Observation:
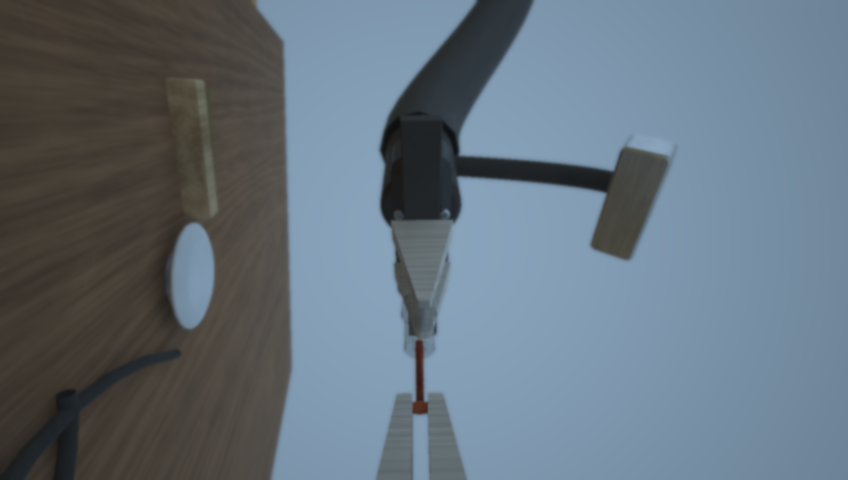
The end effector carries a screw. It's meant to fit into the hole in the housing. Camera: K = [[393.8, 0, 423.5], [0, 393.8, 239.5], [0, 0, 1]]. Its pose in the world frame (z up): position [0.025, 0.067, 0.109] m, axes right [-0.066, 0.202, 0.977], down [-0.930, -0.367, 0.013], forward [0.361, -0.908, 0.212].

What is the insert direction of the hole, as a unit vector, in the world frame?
[0.85, -0.50, 0.14]
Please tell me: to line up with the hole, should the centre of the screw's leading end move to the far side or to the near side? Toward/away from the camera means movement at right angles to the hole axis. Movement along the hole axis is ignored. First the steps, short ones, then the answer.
Tip at [419, 341], hole at [419, 350]
Gap along the axis ≈ 2.5 mm
Pushed straight in, it lands at [419, 335]
Its miss has a component of 15.0 px to the near side
Scale that way ≈ 1.78 px/mm
Offset = 15.0 / 1.78 = 8.4 mm
Final answer: Far side
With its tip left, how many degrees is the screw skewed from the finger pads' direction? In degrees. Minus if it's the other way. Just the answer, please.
0
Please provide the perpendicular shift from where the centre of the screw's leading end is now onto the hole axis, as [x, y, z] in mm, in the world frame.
[-4.4, -7.1, 1.3]
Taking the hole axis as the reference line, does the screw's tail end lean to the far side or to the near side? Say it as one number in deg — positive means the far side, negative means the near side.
13
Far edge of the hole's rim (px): [419, 354]
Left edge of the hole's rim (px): [413, 350]
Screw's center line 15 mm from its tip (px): [419, 384]
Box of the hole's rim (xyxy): [413, 346, 425, 354]
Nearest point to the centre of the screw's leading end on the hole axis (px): [419, 356]
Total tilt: 13°
